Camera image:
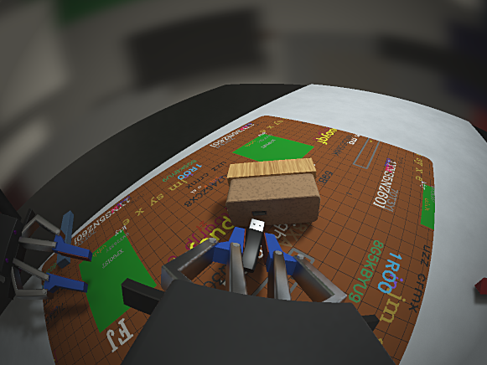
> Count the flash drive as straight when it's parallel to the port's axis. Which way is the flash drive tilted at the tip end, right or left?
Right
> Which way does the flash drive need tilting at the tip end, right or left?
Left
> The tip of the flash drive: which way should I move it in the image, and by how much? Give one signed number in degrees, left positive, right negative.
9°
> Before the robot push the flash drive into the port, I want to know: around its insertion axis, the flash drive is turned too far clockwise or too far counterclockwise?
Too far clockwise
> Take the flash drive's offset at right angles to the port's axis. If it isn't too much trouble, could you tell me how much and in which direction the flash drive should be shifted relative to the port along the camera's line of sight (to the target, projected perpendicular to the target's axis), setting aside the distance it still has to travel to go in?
2.9 mm toward the camera
